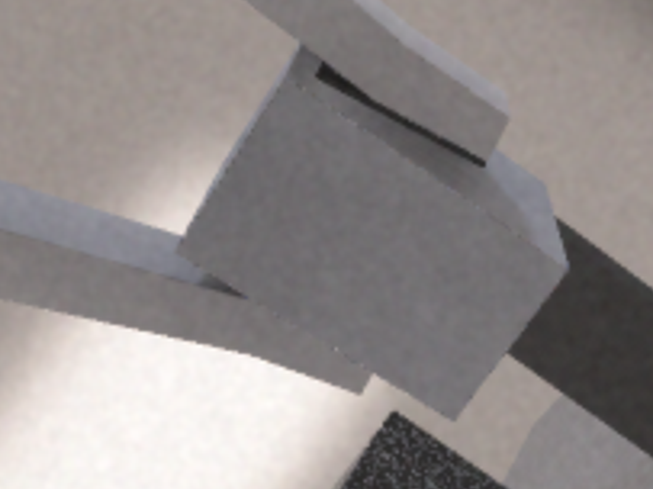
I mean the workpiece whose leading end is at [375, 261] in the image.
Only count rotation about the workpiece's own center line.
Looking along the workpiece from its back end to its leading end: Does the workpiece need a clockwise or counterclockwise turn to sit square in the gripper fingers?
clockwise
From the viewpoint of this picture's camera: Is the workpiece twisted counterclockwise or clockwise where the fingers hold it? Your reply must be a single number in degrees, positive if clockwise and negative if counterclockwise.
7
